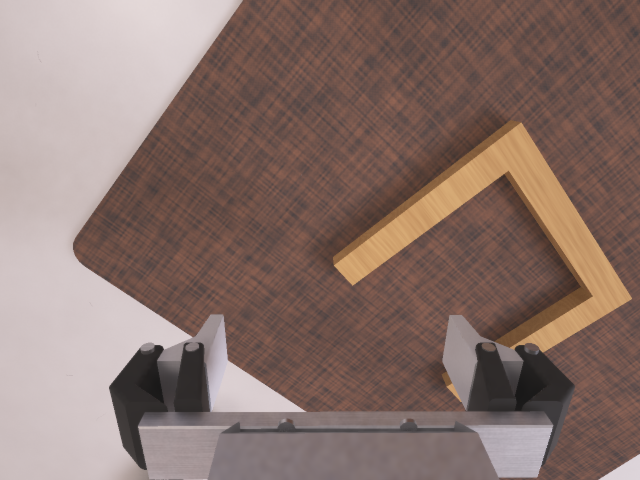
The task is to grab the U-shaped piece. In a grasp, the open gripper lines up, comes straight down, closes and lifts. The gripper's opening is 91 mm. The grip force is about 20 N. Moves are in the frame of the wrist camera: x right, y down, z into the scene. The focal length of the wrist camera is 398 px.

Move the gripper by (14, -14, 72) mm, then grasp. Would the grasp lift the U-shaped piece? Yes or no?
No

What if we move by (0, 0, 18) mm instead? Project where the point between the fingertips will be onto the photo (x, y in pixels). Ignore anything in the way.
(334, 329)

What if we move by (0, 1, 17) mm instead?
(334, 332)

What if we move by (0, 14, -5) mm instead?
(336, 378)

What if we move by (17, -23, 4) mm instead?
(376, 282)

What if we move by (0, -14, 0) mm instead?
(336, 304)

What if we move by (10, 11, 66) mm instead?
(348, 330)

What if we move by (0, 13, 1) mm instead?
(336, 370)
